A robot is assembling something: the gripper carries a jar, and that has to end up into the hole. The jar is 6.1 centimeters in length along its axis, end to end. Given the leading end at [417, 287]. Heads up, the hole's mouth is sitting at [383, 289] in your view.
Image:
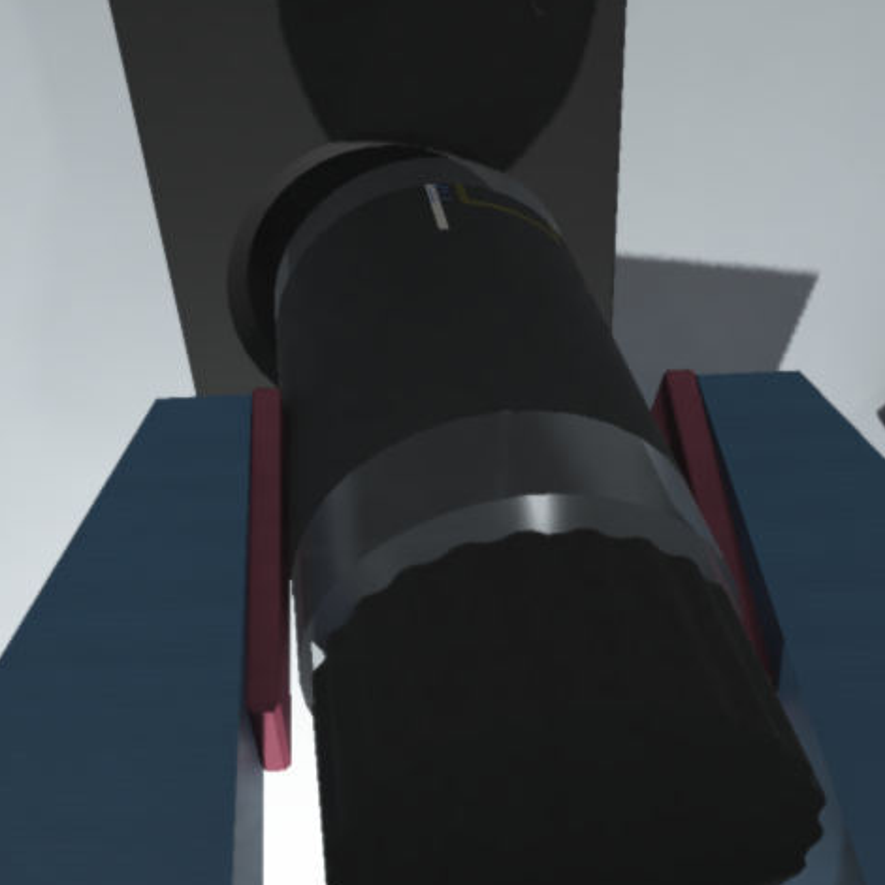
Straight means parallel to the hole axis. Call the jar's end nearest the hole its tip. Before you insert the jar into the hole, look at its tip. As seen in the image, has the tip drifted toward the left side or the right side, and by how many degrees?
The left side, 3 degrees
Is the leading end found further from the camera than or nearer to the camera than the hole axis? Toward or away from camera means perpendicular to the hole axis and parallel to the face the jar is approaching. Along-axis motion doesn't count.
Nearer
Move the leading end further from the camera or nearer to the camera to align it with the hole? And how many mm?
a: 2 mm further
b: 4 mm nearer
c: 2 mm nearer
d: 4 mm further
d
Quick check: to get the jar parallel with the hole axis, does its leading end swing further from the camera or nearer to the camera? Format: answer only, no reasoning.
Further
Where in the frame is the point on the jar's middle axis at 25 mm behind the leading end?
[459, 447]
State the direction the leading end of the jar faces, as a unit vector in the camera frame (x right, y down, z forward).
[-0.03, -0.65, 0.76]
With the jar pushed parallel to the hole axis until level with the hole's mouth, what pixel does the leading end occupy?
[411, 250]
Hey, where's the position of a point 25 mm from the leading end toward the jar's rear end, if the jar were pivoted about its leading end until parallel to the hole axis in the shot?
[440, 432]
